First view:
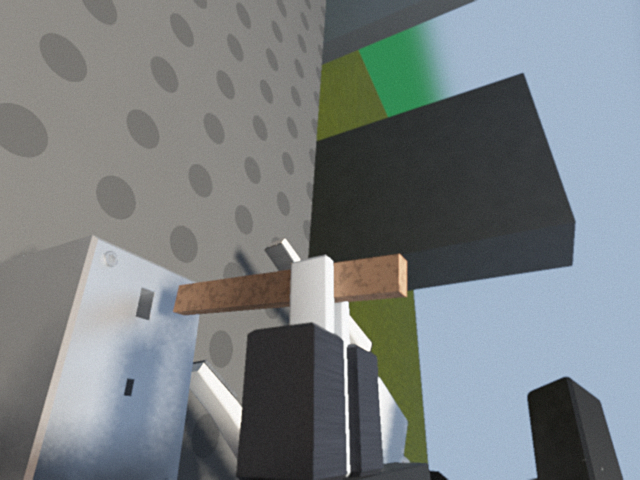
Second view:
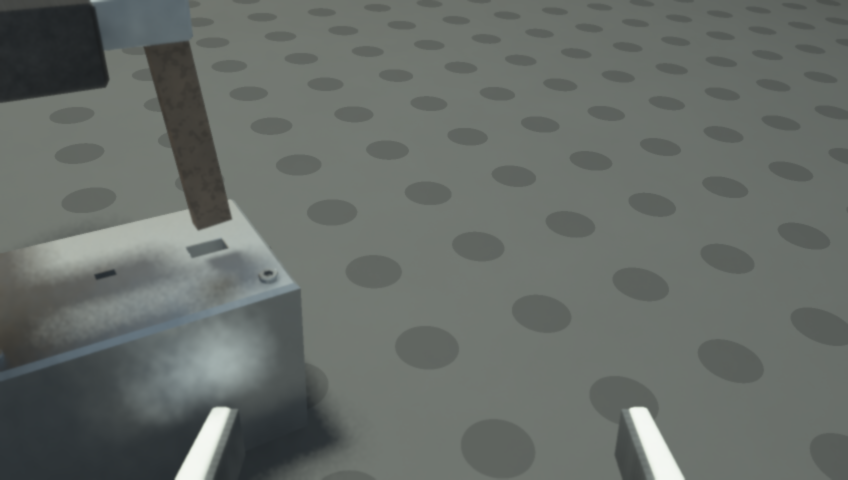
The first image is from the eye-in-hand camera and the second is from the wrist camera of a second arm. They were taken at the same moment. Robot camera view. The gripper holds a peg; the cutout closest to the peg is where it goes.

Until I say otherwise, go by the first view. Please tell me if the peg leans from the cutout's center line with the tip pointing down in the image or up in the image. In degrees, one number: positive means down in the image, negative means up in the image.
-3

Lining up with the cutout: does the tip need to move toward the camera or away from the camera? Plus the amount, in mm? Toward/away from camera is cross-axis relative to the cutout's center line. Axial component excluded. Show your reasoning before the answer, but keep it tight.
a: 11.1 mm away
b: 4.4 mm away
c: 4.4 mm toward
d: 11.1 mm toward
The first view: tip at (181, 300), cutout at (145, 303)
The second view: tip at (212, 221), cutout at (207, 247)
Let g be the gap along the axis, d the offset away from the first view's camera, and s the offset downward in the first view
s ≈ 0.9 mm
In the first view it looks 9.8 mm out along the axis: 0.67 g + 0.74 d = 9.8
In the second view it looks 5.9 mm out along the axis: 0.83 g - 0.44 d - 0.34 s = 5.9
Solving: g = 9.8 mm, d = 4.4 mm
=> c

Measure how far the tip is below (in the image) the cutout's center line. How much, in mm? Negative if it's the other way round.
0.9

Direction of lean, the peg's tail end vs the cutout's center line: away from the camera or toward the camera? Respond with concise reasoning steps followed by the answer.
If it were straight, the peg would be seen about 46° from end-on
It's seen about 40° from end-on
Its tail end leans 46 - 40 = 6° toward the camera, so its tip points away from the camera
=> toward
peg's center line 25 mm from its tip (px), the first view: (245, 293)
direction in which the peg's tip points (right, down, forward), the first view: [-0.85, 0.15, 0.50]
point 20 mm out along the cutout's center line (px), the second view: (197, 175)
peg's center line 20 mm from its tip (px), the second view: (192, 143)
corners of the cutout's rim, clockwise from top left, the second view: (185, 247), (221, 237), (228, 248), (192, 257)
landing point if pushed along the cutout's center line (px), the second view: (216, 255)
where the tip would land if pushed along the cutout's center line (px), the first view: (157, 304)
